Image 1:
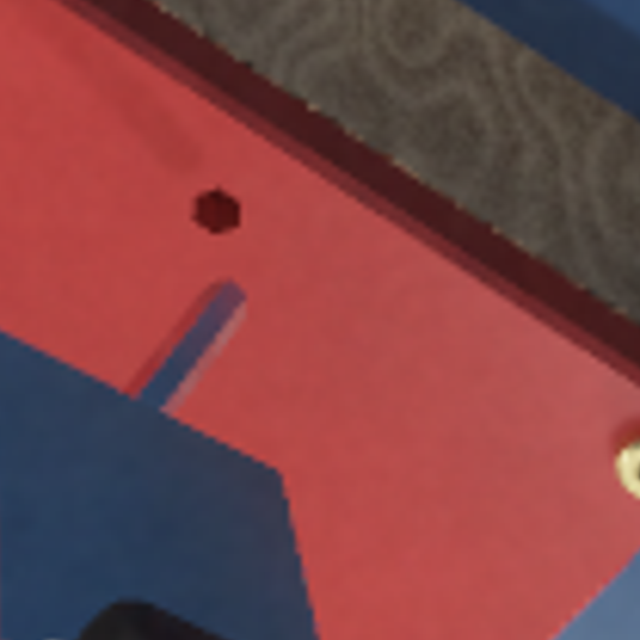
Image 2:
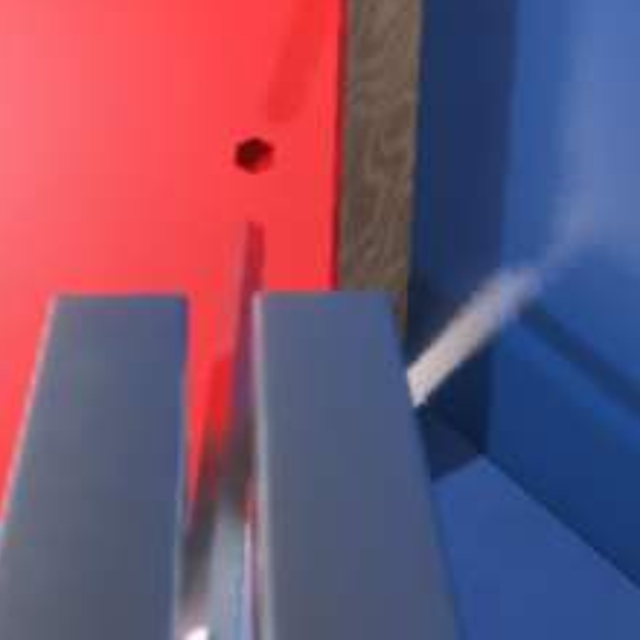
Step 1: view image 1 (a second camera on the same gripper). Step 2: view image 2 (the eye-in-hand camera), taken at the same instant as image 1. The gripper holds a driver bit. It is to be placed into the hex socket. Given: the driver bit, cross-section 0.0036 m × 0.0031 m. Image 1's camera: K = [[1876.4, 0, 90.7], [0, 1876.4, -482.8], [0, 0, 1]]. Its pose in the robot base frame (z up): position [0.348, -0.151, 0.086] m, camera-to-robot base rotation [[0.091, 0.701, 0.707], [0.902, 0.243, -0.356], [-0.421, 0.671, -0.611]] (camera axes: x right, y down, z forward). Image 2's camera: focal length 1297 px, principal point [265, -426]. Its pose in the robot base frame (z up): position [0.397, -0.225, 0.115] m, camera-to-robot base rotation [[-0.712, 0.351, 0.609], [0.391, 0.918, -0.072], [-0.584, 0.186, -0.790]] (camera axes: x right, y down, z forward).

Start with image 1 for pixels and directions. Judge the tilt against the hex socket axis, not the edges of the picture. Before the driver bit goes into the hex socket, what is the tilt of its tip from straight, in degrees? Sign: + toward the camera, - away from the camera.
-8°
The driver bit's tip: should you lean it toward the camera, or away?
toward
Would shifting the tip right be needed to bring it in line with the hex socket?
no
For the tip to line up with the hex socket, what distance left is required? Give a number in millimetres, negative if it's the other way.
1.4
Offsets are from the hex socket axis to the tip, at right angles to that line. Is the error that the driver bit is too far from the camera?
Yes
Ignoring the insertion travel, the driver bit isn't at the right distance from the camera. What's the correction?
Bring it closer to the camera.
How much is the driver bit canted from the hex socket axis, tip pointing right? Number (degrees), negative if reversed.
18
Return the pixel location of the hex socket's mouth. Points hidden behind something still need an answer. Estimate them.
[216, 211]
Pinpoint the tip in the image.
[228, 298]
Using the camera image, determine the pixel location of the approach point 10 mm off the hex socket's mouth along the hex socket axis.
[209, 292]
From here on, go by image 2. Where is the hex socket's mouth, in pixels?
[254, 155]
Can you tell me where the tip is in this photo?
[248, 237]
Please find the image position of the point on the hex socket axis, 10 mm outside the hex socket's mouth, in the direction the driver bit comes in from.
[254, 231]
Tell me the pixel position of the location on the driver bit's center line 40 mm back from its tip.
[220, 504]
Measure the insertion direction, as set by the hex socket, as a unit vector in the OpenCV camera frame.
[-0.01, -0.24, 0.97]
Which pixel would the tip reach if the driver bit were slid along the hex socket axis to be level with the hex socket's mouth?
[248, 173]
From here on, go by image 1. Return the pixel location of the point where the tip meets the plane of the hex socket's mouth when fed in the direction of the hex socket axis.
[233, 230]
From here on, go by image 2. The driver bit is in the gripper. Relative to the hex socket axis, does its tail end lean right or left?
left
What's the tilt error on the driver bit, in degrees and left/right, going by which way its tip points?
2° right
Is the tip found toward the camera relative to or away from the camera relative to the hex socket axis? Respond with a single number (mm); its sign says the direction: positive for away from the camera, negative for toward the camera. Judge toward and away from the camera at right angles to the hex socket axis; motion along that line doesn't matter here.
2.0
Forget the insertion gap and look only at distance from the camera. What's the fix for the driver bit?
Move it toward the camera.
